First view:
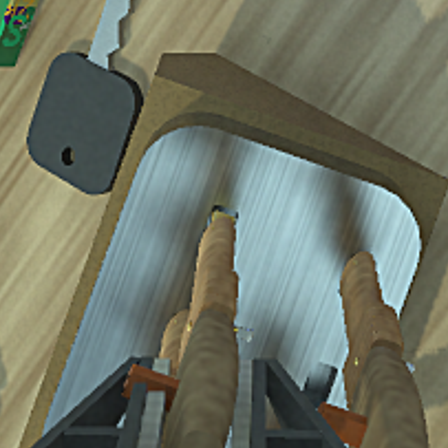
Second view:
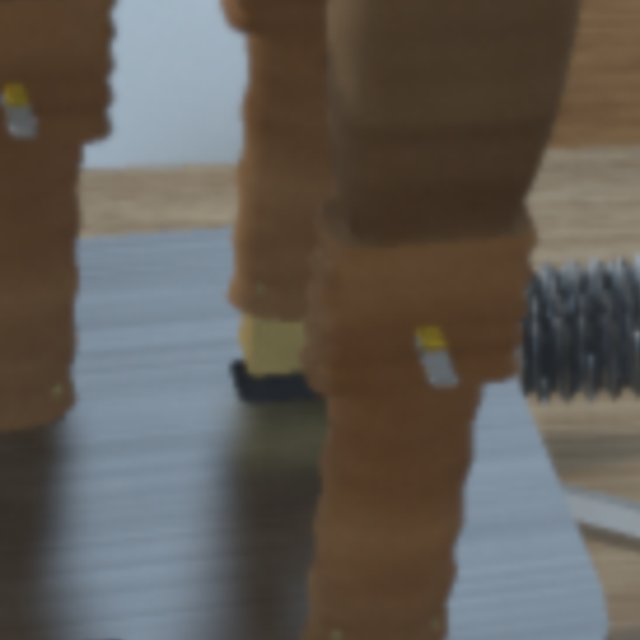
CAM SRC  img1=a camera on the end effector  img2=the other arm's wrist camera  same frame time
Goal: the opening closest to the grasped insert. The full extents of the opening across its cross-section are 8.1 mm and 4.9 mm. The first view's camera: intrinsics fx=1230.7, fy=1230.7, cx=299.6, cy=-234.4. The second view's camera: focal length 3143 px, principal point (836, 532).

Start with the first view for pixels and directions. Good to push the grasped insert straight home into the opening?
Yes. It's lined up and straight, so push it straight in.
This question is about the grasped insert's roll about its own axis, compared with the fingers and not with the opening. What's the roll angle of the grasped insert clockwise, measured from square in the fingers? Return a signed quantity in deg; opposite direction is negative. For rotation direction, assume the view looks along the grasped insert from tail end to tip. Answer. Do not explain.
19
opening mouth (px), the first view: (219, 229)
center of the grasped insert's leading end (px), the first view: (218, 232)
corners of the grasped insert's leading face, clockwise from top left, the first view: (214, 209), (236, 216), (222, 255), (200, 247)
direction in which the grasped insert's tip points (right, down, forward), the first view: [-0.03, 0.00, 1.00]
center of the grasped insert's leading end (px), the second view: (292, 354)
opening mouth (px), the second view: (288, 377)
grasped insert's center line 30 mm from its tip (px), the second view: (323, 16)
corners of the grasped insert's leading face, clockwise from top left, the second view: (236, 340), (335, 331), (348, 368), (248, 377)
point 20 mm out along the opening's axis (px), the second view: (308, 162)
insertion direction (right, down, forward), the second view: [-0.19, 0.71, 0.68]
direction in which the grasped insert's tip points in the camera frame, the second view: [-0.19, 0.71, 0.67]
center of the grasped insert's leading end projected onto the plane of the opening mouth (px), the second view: (290, 376)
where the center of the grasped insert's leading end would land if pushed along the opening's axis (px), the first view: (219, 227)
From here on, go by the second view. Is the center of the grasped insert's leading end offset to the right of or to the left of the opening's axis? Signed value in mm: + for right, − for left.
0.2
